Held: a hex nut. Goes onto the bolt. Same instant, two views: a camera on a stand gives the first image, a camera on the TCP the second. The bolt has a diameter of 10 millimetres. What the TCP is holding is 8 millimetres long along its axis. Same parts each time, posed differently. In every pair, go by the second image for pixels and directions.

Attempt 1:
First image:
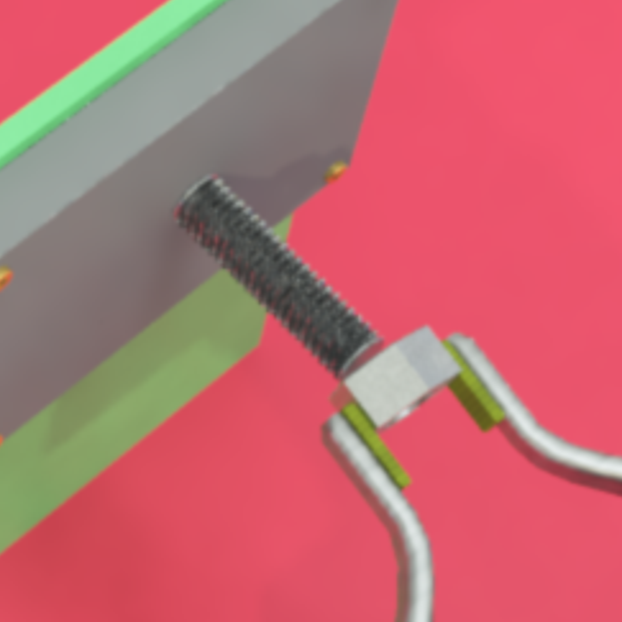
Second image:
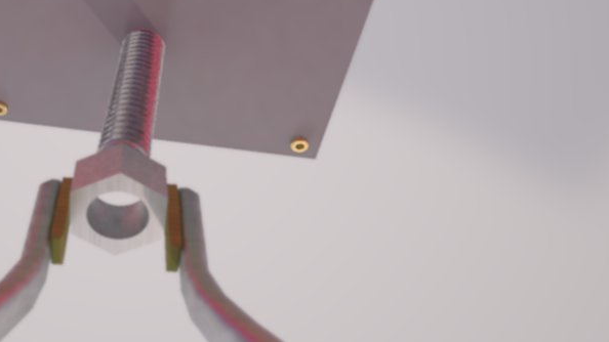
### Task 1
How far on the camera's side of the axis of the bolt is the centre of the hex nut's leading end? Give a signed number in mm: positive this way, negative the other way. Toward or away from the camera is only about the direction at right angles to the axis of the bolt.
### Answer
-3.5

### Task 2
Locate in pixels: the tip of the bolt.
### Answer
[122, 161]

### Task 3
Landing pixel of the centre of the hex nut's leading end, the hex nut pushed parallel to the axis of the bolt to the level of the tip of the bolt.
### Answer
[121, 174]

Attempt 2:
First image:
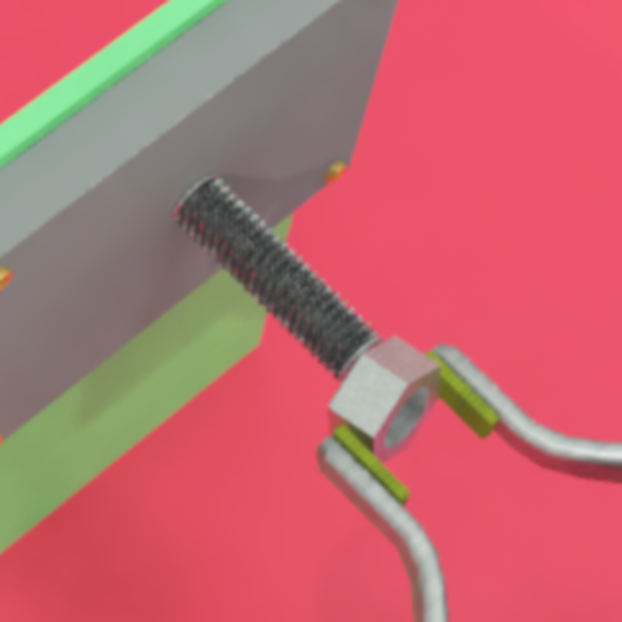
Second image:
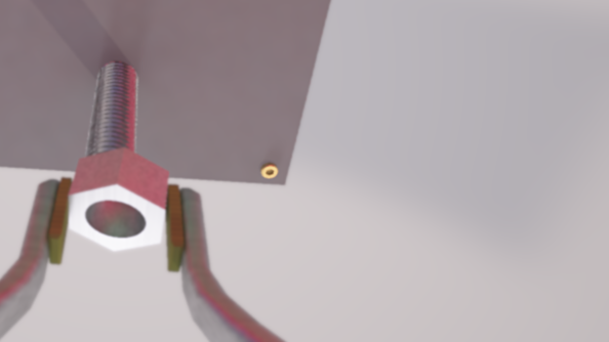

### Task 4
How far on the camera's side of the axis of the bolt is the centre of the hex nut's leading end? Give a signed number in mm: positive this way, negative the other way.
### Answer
0.9

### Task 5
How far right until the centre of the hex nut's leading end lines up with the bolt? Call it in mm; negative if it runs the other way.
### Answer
-2.8

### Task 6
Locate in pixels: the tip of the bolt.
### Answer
[108, 174]

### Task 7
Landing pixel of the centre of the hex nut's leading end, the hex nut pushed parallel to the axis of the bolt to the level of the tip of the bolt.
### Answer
[123, 171]

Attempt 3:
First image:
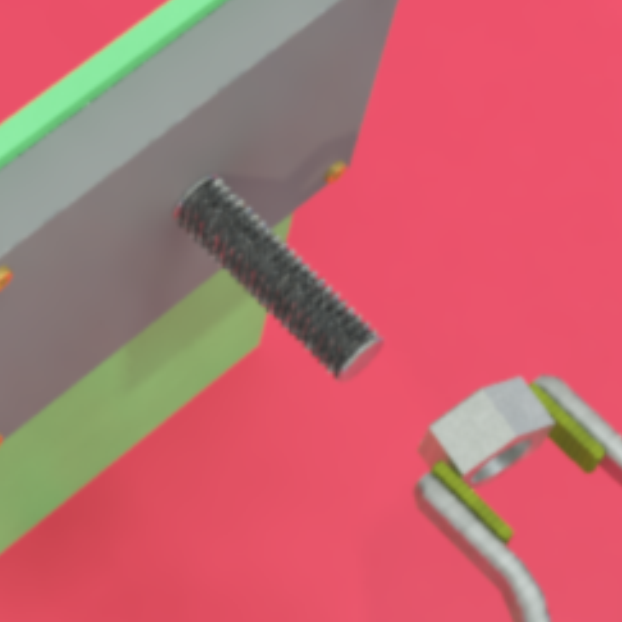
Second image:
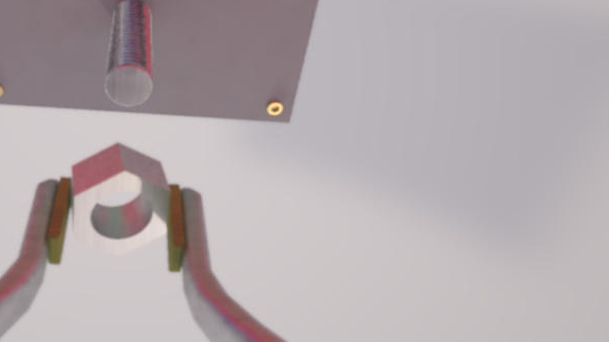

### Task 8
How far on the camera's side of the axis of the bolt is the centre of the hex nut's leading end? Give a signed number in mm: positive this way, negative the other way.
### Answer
-10.2

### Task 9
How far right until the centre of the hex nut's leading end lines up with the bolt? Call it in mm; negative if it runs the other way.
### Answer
1.3

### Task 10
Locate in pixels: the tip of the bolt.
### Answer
[128, 86]

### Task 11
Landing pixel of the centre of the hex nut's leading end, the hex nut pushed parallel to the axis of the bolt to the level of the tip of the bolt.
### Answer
[119, 128]

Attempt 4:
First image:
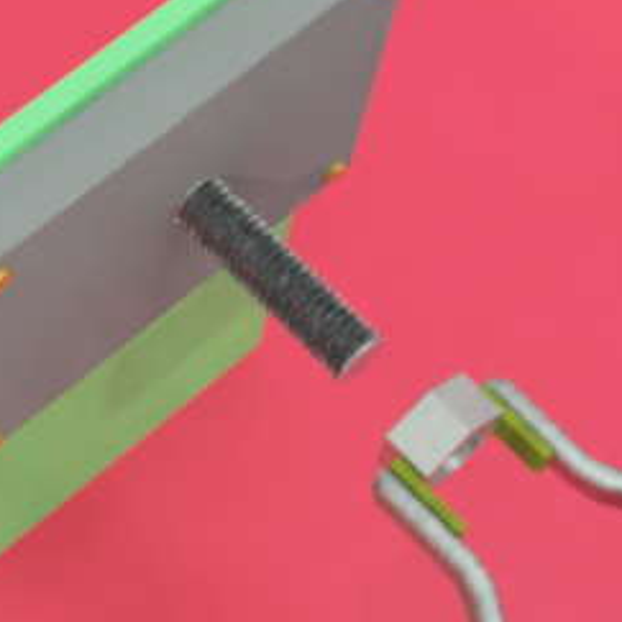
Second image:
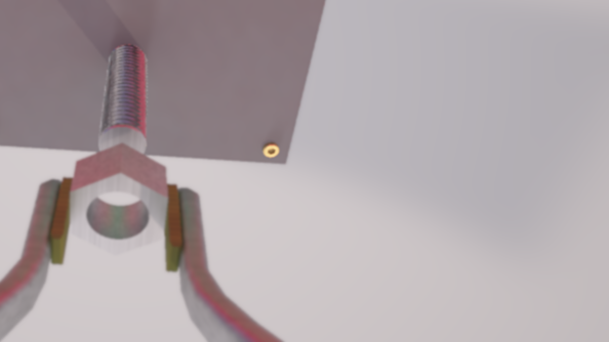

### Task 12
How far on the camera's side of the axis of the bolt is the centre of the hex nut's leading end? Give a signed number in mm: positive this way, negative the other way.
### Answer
0.0

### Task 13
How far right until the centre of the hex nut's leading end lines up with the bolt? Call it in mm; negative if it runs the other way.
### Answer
0.0

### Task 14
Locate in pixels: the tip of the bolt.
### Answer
[122, 145]

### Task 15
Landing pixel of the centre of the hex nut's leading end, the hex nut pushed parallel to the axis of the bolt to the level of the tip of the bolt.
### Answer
[122, 145]

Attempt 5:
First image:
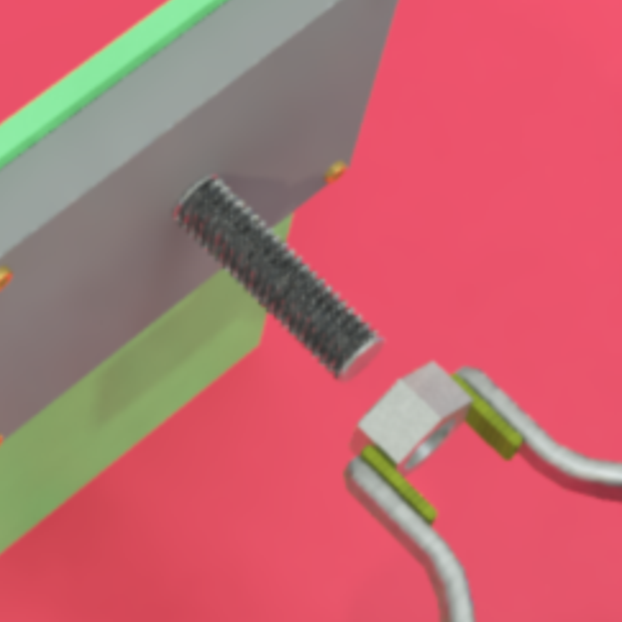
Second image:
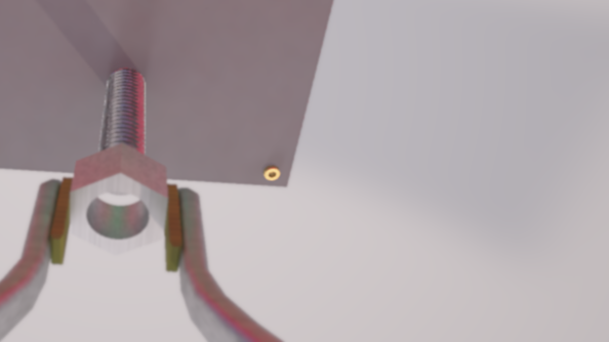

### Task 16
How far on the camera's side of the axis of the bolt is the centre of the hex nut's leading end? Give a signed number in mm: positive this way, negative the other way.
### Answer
4.2

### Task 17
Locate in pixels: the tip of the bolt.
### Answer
[120, 177]

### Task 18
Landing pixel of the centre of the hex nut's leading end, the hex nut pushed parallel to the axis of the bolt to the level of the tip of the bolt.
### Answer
[121, 160]

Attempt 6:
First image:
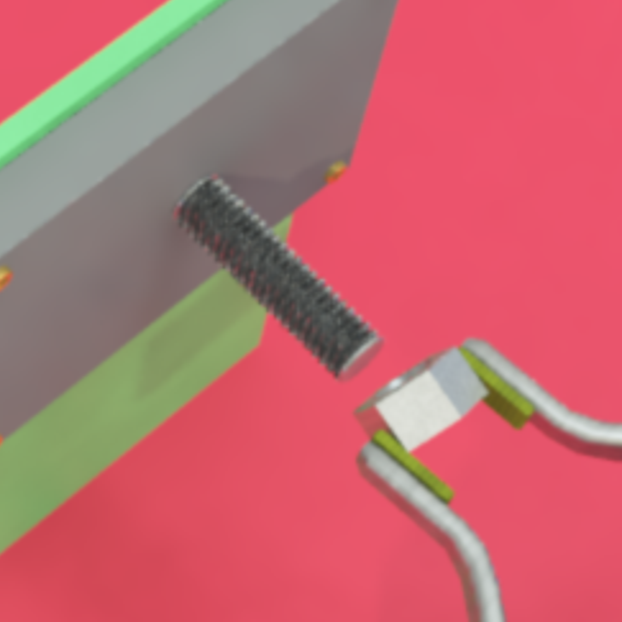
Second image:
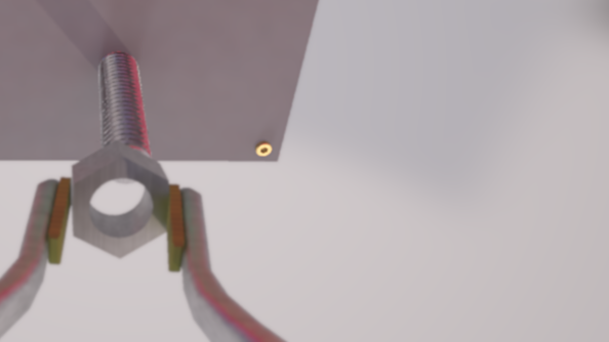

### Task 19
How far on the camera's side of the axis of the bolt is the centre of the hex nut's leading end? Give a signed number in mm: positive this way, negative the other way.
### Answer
0.3

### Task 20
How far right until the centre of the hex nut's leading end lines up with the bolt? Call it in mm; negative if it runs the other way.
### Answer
2.5

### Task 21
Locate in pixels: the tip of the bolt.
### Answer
[127, 166]

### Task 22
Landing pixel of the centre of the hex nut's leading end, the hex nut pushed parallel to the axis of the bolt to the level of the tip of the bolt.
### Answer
[114, 166]
